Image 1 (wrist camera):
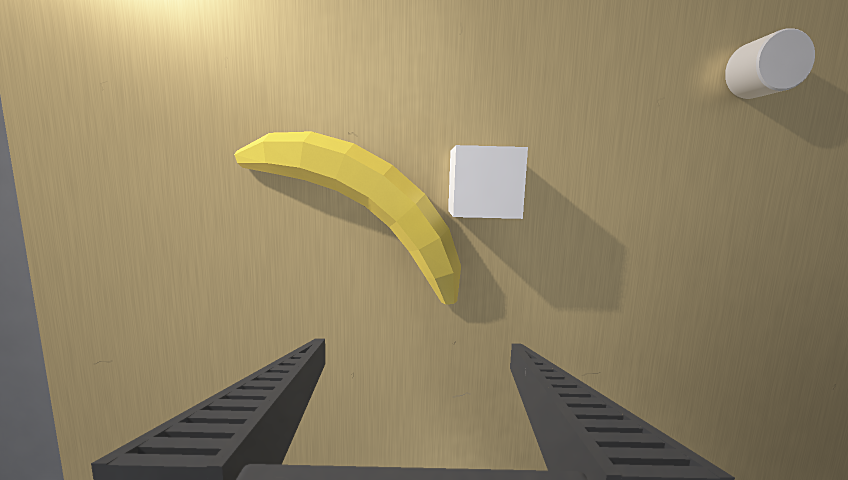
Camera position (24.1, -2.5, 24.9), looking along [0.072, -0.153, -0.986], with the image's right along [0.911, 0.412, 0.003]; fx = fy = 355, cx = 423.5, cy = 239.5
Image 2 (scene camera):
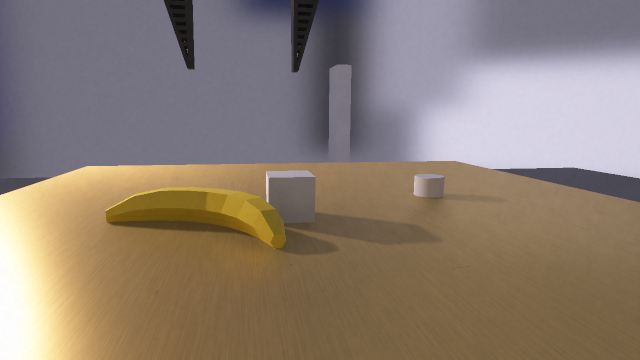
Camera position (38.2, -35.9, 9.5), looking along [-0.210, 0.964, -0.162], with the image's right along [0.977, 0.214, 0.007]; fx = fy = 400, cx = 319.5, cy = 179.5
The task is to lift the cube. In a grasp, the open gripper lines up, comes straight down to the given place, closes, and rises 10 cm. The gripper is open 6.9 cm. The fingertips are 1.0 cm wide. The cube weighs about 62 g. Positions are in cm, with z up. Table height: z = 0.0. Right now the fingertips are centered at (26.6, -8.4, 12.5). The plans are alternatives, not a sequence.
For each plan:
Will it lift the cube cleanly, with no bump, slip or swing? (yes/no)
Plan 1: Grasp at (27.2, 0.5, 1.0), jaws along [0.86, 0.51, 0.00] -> yes
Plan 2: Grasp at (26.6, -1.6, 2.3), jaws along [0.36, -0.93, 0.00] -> yes
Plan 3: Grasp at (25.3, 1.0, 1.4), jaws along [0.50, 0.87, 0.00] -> no
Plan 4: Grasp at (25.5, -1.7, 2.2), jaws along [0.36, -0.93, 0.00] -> no
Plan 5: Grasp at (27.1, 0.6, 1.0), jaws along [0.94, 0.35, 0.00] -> yes
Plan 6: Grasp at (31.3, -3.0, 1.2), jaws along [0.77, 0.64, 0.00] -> no
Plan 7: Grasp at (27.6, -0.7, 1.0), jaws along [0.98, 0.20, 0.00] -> yes
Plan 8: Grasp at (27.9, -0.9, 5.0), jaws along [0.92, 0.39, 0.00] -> no
